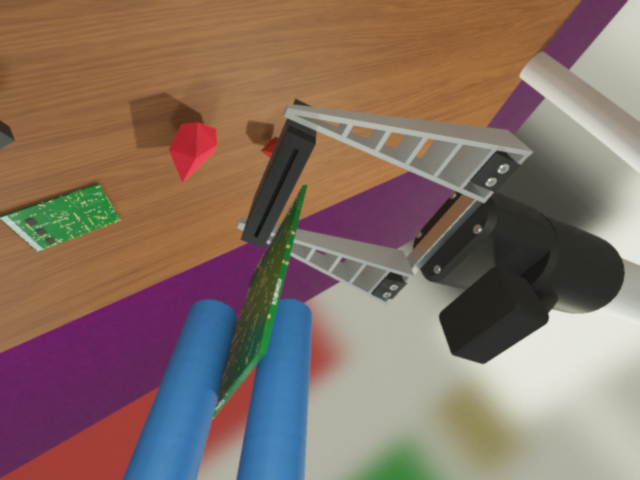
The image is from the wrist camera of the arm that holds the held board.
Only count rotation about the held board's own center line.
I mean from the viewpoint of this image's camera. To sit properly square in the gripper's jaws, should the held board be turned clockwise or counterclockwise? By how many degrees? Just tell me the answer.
29.2 deg counterclockwise

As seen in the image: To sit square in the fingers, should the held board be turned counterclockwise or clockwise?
Counterclockwise
